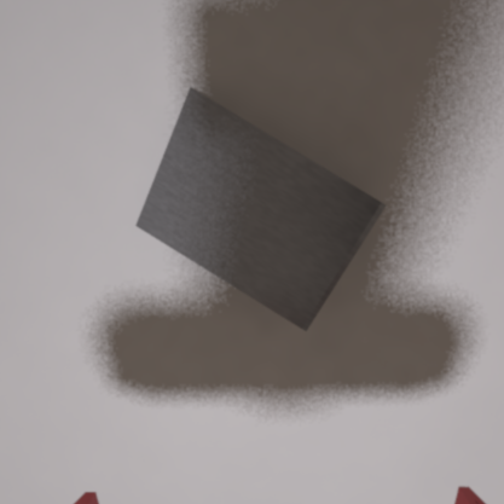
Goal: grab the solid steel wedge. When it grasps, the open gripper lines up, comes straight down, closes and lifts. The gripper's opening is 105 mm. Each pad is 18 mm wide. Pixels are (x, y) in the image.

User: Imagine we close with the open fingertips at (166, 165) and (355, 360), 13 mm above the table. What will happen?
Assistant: It slips out of the fingers as they lift.
